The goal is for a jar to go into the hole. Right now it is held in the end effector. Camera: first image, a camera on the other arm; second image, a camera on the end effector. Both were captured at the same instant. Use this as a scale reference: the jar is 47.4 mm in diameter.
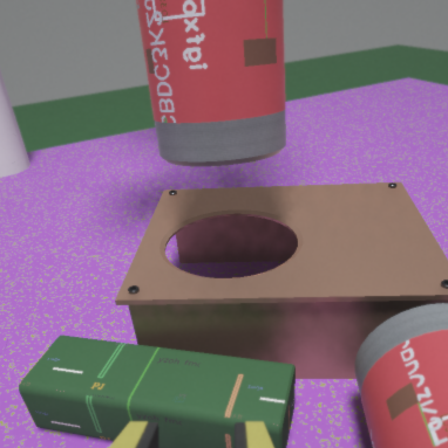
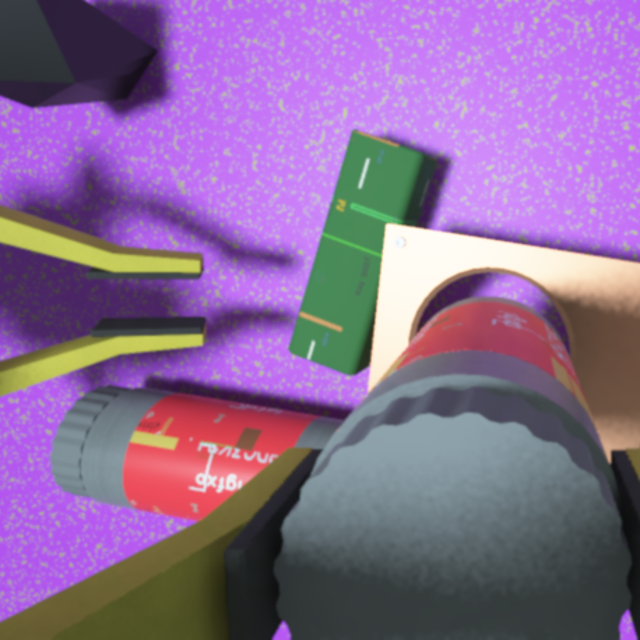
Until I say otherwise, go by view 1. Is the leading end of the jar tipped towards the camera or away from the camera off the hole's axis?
towards
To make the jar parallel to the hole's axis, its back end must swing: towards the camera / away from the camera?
towards
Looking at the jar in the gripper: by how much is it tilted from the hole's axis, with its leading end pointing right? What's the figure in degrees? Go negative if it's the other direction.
0.8
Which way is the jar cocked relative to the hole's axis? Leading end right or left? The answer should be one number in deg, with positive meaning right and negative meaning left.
0.8
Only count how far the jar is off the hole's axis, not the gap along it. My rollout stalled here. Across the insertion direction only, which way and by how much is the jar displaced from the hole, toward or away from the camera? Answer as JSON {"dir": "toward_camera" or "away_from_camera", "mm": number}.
{"dir": "away_from_camera", "mm": 6}
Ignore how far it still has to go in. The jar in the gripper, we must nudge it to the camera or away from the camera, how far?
To the camera, 6 mm.
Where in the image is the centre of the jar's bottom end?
(223, 153)
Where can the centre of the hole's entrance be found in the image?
(231, 240)
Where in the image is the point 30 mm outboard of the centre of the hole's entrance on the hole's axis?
(226, 168)
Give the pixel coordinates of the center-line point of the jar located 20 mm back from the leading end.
(218, 95)
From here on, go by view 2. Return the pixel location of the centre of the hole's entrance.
(490, 351)
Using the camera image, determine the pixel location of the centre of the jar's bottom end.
(489, 375)
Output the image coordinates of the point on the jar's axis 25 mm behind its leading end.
(485, 399)
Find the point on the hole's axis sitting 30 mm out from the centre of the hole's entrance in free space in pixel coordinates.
(472, 372)
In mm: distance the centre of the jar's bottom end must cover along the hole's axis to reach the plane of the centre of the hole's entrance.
34 mm
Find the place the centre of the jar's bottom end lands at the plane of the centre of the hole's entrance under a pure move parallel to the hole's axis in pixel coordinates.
(506, 350)
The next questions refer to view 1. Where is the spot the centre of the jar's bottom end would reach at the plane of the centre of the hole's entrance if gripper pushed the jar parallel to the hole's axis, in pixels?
(229, 233)
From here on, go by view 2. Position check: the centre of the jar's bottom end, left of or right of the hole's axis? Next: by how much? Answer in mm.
right, 6 mm
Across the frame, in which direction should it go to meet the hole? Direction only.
left
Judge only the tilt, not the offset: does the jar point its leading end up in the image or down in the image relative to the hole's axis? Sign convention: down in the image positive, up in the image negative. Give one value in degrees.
0.4
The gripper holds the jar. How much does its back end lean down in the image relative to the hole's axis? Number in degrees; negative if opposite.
-0.4
